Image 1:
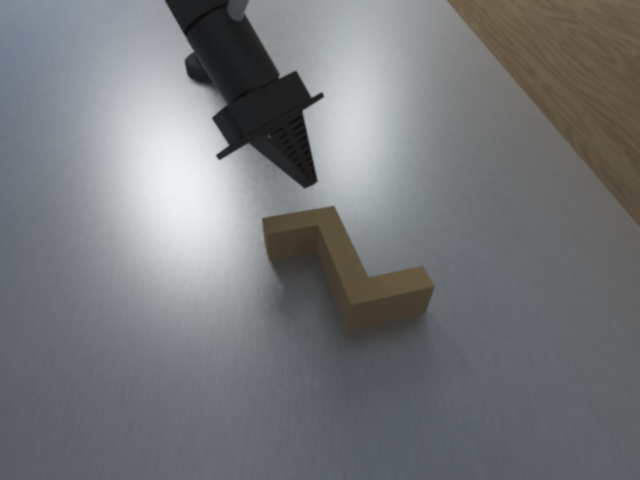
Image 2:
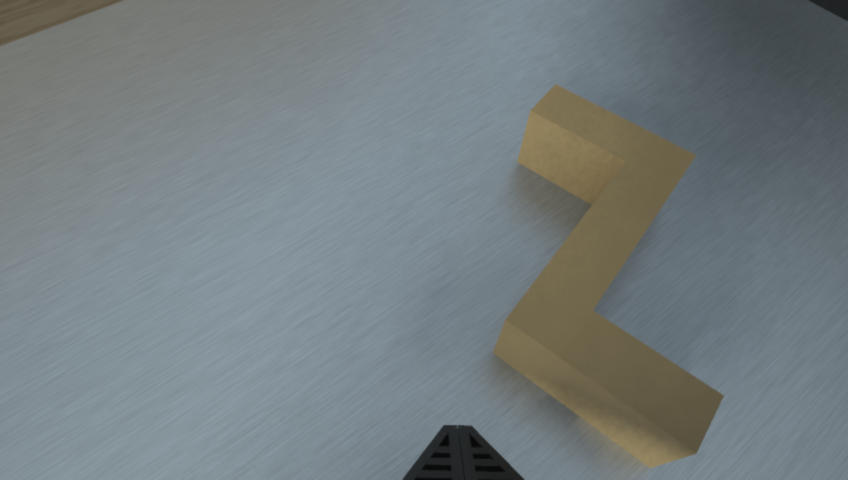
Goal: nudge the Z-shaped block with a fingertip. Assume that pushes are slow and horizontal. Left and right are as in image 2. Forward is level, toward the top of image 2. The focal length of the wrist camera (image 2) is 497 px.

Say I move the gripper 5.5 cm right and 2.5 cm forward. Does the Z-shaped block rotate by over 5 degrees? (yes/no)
yes

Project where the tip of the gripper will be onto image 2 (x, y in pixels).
[622, 363]

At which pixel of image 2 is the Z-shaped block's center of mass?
[596, 251]
